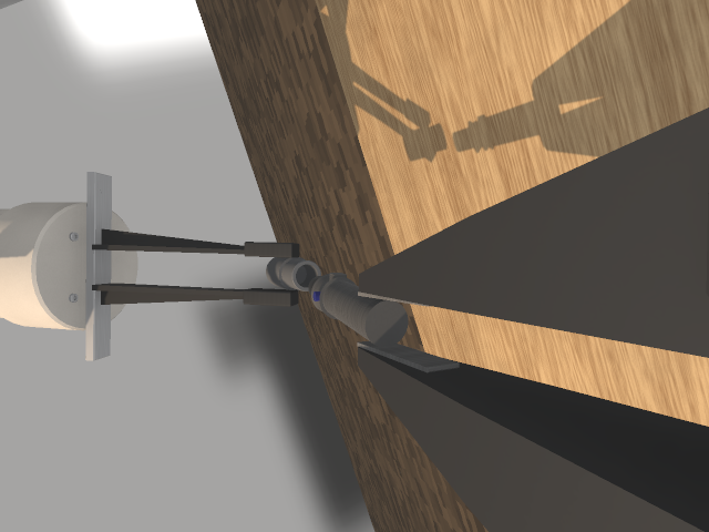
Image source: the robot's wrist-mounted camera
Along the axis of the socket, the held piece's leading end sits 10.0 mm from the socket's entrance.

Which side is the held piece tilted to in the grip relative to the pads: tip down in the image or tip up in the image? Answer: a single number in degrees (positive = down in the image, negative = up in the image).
-5

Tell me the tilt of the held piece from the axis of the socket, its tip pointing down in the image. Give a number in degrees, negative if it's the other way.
-5

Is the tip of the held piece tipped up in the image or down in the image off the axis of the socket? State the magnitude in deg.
5 deg up

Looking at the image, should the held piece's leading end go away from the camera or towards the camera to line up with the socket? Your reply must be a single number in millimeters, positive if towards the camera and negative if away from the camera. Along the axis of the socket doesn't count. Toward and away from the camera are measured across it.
+3.9

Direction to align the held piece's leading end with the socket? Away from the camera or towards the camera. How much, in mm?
3.9 mm towards

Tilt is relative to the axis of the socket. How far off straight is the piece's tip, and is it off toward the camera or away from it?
4°, away from the camera

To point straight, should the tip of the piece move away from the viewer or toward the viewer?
toward

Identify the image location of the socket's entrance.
(307, 276)

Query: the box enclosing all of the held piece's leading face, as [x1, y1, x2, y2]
[308, 276, 330, 298]

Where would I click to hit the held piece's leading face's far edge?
(329, 289)

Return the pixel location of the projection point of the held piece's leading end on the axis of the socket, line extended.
(314, 277)

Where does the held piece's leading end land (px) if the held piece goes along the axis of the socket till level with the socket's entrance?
(312, 285)

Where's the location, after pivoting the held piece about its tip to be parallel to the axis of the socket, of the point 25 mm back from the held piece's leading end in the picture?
(341, 292)
